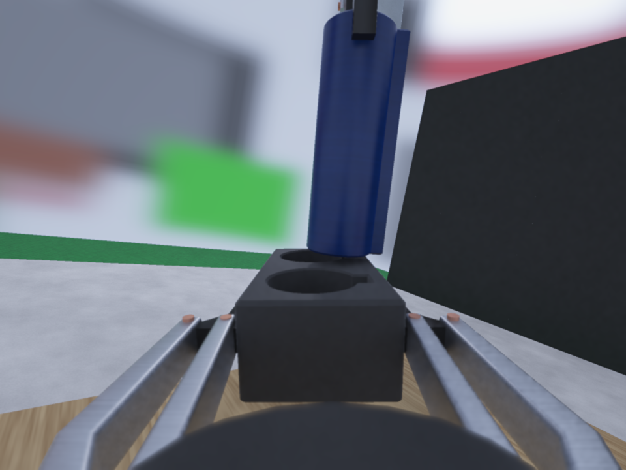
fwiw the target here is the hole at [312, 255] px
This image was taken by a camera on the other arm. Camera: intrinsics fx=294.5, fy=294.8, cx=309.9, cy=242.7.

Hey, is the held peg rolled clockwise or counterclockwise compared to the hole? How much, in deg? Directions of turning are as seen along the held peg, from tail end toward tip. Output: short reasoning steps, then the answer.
Across its tip, its midline runs from (303, 247) to (373, 253)
Matched to the hole, that would run from (303, 247) to (373, 253)
So it's rolled about 0°
=> 0°
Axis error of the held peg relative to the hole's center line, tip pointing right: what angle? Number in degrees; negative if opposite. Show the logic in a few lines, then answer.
Tip at (338, 250)
50 mm back along its center line: (346, 164)
If it were straight, that would be at (338, 164)
The difference has a component of 8.1 px right
At about 1.76 px/mm, that's 8.1 / 1.76 = 4.6 mm
Its tail end leans asin(4.6 / 50) = 5° that way, so its tip points left
=> -5
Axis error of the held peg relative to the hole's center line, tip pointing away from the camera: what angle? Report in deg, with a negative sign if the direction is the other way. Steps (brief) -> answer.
If it were straight, the held peg would be seen about 80° from end-on
It's seen about 79° from end-on
Its tail end leans 80 - 79 = 1° closer to the camera, so its tip points farther from the camera
=> 1
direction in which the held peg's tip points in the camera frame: [-0.08, 0.98, 0.17]
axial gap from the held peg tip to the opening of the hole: 5.7 mm
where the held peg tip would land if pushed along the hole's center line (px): (338, 259)
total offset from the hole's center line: 21.5 mm
